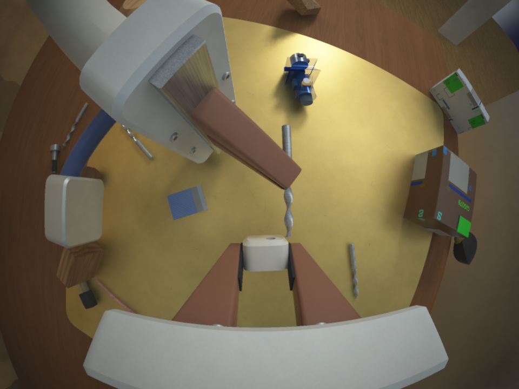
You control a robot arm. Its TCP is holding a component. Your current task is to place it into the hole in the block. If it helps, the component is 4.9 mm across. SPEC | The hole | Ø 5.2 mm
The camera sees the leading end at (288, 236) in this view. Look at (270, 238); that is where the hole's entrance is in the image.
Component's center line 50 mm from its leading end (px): (286, 140)
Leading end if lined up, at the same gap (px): (270, 236)
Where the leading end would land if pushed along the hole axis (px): (288, 238)
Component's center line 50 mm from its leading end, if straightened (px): (286, 140)
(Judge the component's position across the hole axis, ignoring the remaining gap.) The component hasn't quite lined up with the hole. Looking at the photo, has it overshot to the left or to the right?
It has overshot to the right.
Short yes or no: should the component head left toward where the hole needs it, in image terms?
Yes
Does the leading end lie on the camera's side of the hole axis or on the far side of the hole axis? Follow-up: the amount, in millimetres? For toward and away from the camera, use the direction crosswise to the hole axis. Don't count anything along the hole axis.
Unclear from this view: probably between 2.0 mm to the camera's side and 8.0 mm to the far side. A closer look or another angle would help.
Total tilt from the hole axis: 0°
